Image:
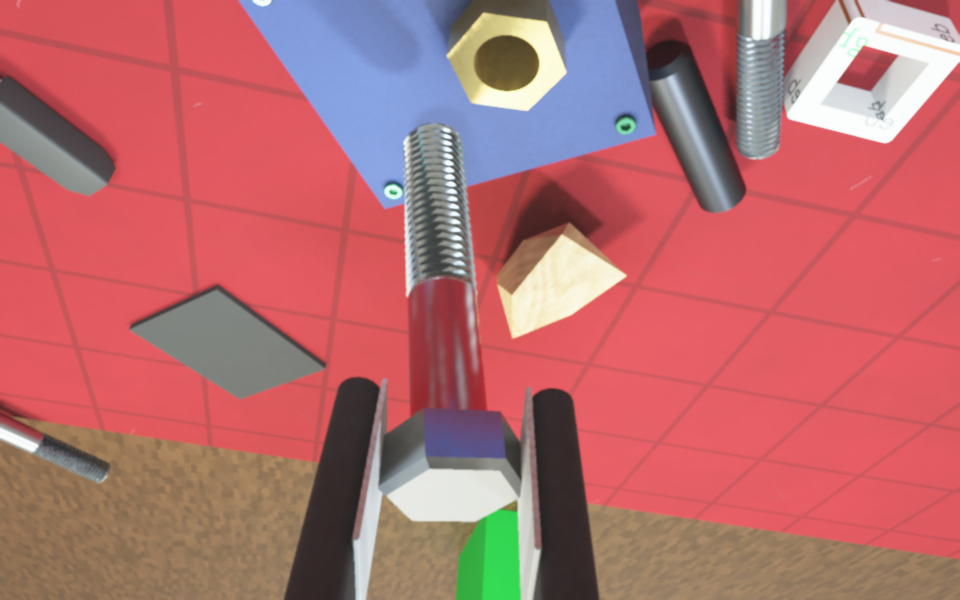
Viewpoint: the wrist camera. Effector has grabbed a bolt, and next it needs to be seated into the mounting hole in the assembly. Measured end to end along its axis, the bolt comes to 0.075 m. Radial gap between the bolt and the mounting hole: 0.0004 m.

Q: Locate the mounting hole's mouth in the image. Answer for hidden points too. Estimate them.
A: (506, 64)

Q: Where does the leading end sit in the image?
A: (432, 144)

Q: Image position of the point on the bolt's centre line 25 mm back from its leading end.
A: (438, 236)

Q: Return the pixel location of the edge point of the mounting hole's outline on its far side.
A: (502, 91)

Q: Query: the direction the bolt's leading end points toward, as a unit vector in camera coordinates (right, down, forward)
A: [-0.08, -0.78, 0.62]

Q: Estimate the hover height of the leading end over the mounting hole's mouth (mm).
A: 8.2

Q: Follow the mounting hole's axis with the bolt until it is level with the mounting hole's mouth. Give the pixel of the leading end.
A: (436, 118)

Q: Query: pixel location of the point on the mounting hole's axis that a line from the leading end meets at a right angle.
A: (505, 90)

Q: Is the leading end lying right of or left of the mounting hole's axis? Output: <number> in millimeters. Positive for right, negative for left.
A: -12.8

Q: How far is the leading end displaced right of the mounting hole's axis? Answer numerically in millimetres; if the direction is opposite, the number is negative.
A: -12.8

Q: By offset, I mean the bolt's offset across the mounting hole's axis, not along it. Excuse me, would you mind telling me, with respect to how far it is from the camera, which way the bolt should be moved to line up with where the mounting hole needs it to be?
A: Nearer the camera

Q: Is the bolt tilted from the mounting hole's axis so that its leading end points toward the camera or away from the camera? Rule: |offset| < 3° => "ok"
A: ok
